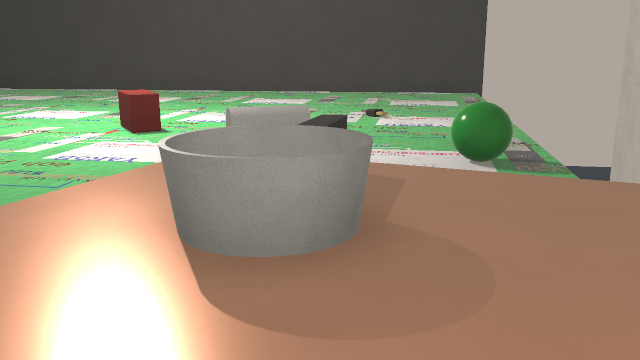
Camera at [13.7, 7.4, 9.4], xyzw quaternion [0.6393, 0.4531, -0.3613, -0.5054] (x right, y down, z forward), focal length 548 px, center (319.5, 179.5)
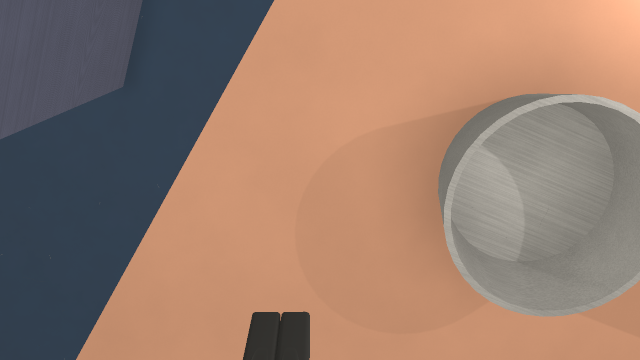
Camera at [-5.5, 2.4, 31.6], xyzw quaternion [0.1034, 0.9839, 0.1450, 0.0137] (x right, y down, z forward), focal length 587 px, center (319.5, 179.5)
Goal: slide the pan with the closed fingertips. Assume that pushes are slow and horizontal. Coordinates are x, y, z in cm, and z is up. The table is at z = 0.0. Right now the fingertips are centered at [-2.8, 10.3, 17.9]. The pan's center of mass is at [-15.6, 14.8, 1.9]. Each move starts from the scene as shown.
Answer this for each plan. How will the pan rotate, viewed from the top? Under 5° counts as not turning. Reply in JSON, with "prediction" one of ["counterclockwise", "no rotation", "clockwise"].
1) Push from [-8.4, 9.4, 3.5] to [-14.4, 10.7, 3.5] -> {"prediction": "clockwise"}
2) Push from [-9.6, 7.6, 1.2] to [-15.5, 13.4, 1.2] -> {"prediction": "clockwise"}
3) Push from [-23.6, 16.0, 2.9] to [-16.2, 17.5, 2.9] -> {"prediction": "clockwise"}
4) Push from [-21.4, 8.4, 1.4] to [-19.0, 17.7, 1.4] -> {"prediction": "clockwise"}
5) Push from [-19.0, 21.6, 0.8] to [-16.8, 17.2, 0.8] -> {"prediction": "no rotation"}
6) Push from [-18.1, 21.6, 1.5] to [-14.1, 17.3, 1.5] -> {"prediction": "clockwise"}
